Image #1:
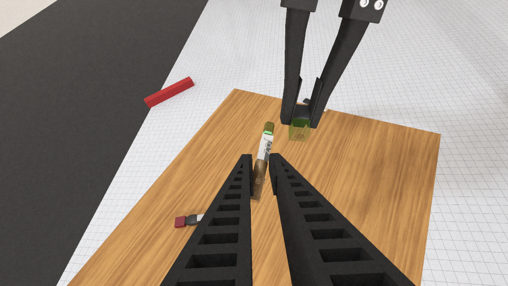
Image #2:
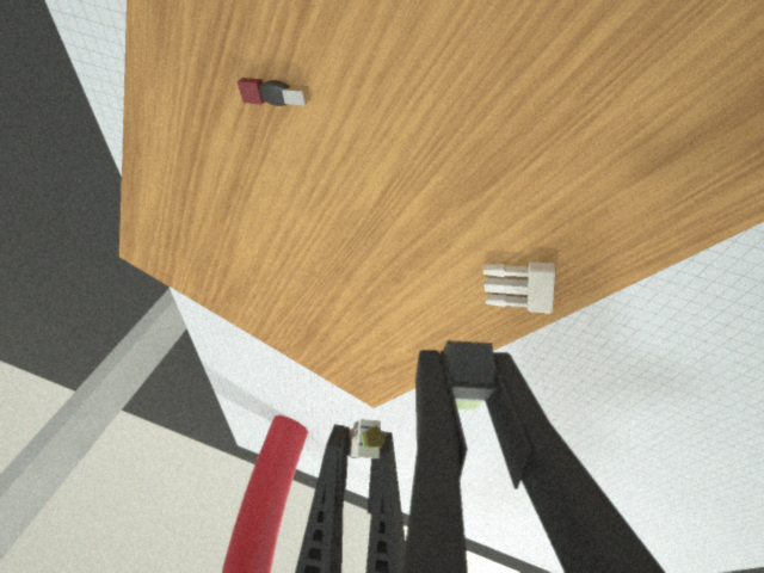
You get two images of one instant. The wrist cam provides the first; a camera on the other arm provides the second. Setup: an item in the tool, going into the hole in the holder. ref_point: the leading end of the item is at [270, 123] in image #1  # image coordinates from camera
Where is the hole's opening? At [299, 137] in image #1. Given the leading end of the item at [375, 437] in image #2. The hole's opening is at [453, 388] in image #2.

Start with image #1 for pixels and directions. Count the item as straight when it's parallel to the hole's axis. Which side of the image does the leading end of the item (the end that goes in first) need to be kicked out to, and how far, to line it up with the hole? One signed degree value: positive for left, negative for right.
10°
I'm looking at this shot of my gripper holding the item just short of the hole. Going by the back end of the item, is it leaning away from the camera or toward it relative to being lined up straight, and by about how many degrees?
Away from the camera, 4°
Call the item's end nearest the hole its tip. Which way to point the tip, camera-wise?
Away from the camera.
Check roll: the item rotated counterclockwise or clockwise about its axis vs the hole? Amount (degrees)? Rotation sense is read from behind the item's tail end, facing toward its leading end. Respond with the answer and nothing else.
0°
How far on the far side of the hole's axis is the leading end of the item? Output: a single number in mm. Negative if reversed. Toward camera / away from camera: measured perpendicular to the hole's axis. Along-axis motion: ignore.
-19.9
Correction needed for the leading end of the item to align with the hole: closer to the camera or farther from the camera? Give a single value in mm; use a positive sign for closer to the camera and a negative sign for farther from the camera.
-19.9
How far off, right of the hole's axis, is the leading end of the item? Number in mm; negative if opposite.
-19.0
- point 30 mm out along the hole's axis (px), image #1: [301, 178]
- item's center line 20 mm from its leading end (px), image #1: [263, 153]
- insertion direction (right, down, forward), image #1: [0.05, -0.89, 0.46]
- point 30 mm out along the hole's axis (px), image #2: [437, 410]
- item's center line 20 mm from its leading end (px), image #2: [364, 439]
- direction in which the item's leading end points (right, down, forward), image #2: [0.20, -0.38, -0.90]
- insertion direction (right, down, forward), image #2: [0.05, -0.49, -0.87]
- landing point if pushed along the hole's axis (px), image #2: [375, 436]
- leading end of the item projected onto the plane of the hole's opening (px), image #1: [270, 122]
